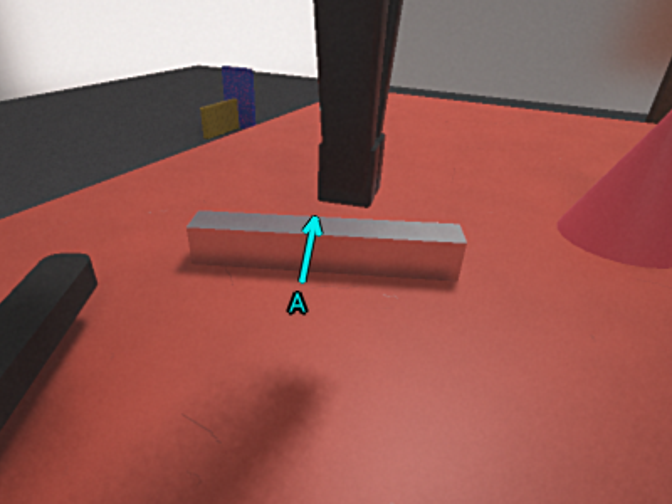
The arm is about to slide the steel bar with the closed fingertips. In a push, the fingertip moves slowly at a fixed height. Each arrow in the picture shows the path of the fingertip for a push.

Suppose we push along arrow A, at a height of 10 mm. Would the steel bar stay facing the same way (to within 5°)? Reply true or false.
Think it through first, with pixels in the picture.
The push goes from (302, 280) to (315, 218).
In the picture, it goes mostly up.
The center of mass is at (322, 244).
The push's line passes left of the center of mass.
Pushing up, left of the center of mass, turns it clockwise.
Answer: false
